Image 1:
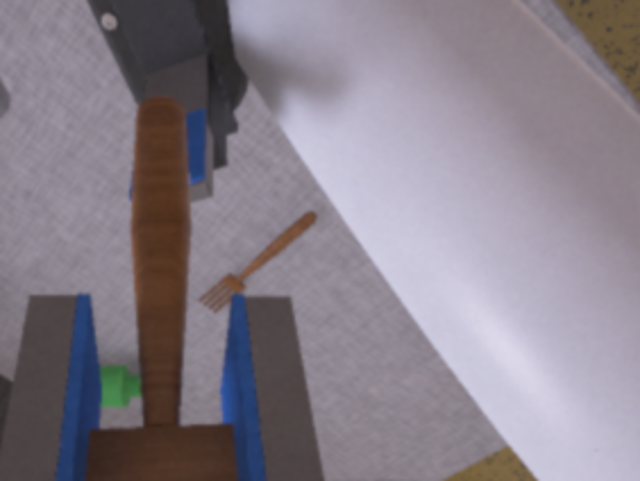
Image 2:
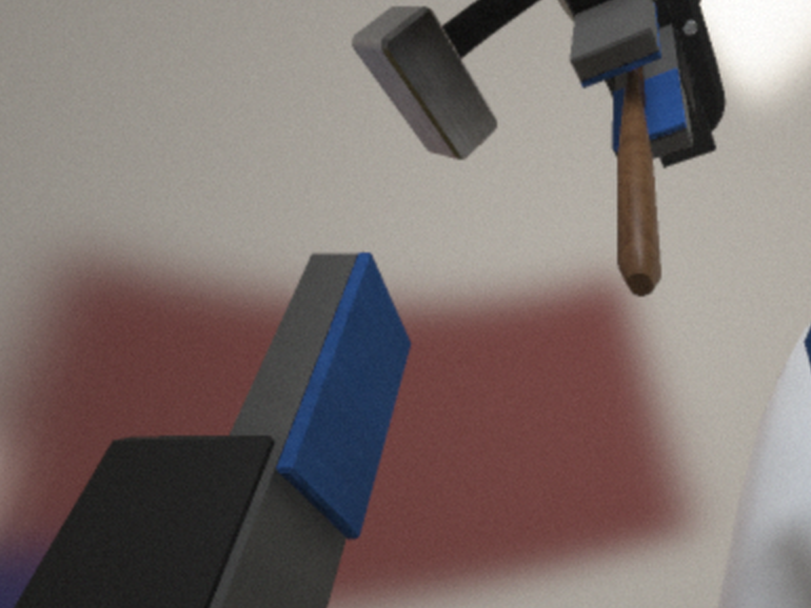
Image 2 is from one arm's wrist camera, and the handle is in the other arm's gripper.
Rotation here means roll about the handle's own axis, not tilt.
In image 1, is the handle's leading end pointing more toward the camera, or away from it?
Away
